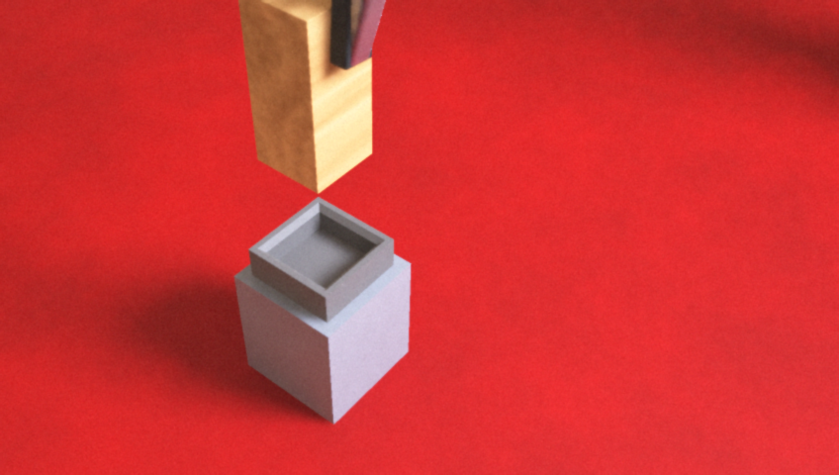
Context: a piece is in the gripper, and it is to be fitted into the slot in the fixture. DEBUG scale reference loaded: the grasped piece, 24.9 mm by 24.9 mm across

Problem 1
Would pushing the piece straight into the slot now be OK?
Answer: Yes. It's lined up and straight, so guide it straight in.
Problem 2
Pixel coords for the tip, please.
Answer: (315, 156)
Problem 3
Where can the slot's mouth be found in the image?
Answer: (321, 244)
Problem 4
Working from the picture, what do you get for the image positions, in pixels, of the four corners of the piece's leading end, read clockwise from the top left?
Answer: (257, 160), (312, 122), (372, 153), (318, 194)
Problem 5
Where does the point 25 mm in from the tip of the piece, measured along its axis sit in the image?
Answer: (311, 89)
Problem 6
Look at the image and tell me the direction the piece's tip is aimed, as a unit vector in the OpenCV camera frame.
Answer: [-0.03, 0.72, 0.69]
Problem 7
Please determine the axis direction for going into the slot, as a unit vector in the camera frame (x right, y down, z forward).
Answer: [-0.03, 0.72, 0.69]
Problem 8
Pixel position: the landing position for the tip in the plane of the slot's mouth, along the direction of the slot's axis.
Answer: (321, 244)
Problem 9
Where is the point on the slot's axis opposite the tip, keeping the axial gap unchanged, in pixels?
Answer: (316, 156)
